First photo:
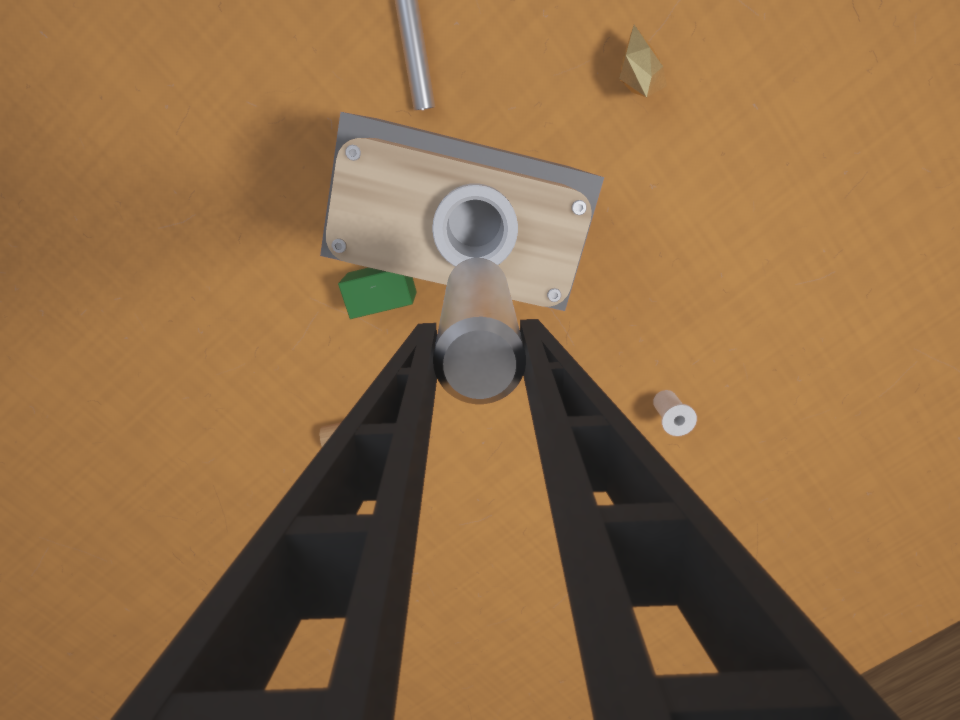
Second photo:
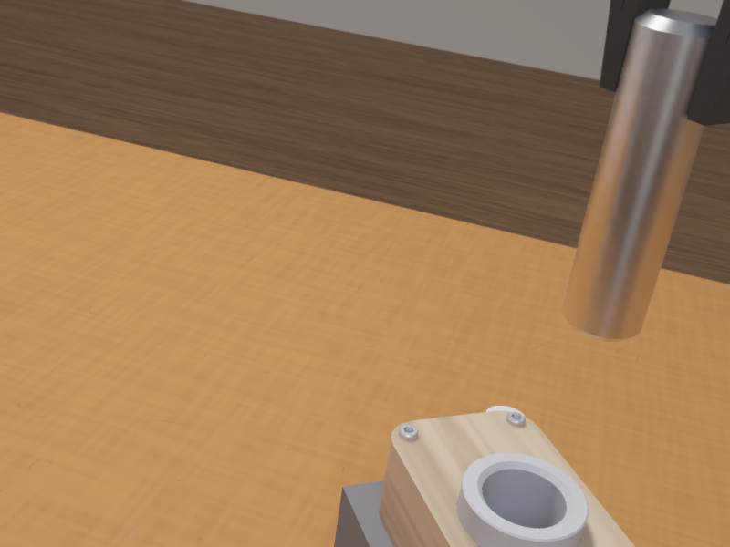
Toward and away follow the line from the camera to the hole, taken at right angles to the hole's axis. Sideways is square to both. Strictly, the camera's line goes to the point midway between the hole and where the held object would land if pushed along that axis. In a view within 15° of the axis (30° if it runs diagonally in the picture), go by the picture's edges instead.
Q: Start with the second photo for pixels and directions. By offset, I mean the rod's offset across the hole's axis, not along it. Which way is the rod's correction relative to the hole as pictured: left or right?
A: Left
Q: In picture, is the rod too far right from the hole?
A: Yes
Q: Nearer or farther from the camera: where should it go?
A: nearer
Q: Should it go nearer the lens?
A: Yes
